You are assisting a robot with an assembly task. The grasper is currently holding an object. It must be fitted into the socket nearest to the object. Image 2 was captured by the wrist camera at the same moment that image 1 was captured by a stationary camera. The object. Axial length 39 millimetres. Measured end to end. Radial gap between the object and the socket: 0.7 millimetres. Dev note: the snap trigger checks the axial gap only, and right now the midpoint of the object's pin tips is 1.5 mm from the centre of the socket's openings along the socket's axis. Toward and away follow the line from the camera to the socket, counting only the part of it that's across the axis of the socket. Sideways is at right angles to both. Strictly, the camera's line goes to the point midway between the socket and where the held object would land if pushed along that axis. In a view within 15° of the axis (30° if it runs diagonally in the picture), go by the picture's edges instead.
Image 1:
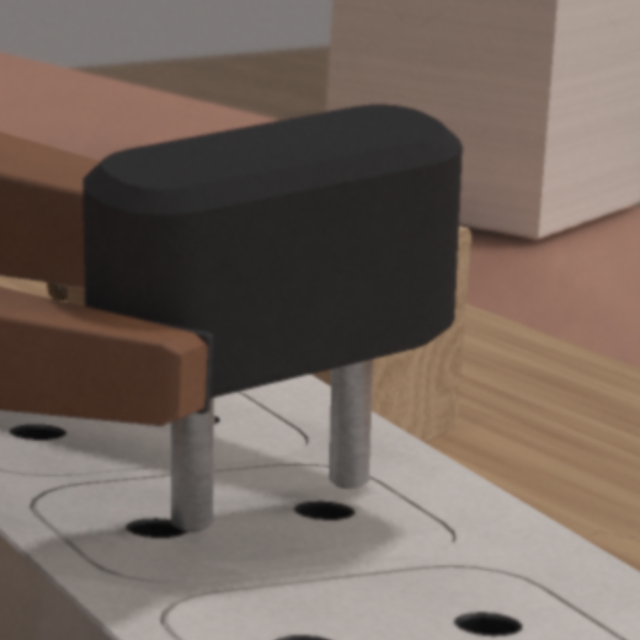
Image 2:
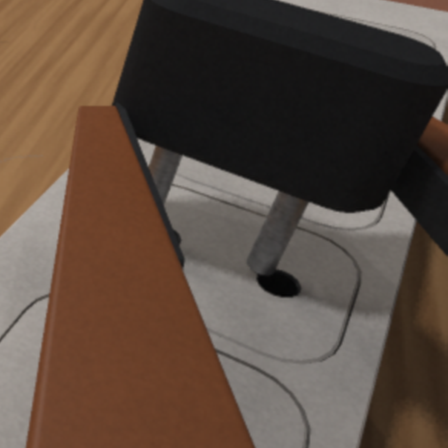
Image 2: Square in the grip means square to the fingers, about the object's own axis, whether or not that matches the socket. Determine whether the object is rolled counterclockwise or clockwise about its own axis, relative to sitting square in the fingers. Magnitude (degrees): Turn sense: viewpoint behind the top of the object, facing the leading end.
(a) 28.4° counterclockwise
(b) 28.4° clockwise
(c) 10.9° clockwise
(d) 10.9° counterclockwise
b
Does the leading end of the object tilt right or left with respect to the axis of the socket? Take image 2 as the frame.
left
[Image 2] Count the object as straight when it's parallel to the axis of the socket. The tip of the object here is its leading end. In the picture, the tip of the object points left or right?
left
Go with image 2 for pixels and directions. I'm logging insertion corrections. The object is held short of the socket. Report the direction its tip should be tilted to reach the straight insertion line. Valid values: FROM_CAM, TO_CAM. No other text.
FROM_CAM
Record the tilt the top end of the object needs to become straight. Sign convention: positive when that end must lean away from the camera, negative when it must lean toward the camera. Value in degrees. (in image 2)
-6.1°
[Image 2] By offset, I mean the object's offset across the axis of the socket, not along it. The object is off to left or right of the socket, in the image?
Left
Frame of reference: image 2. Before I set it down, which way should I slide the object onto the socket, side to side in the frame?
Right
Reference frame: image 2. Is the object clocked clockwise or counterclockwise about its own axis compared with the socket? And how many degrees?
6.4° counterclockwise
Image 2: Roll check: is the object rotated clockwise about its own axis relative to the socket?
no
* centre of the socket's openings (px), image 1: (242, 519)
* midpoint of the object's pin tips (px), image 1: (271, 502)
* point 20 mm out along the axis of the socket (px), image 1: (251, 331)
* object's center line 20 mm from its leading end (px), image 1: (274, 325)
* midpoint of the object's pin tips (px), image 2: (199, 244)
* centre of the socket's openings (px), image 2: (217, 259)
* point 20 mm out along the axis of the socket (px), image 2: (245, 156)
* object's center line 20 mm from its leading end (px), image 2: (243, 138)
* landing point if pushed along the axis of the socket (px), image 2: (198, 251)
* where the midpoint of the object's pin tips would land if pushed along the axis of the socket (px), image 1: (271, 516)
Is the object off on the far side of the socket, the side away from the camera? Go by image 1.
Yes
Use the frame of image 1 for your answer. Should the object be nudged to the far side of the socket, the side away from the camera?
No
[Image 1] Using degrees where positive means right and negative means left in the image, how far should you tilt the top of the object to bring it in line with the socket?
2.1°
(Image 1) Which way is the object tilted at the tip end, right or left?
Right
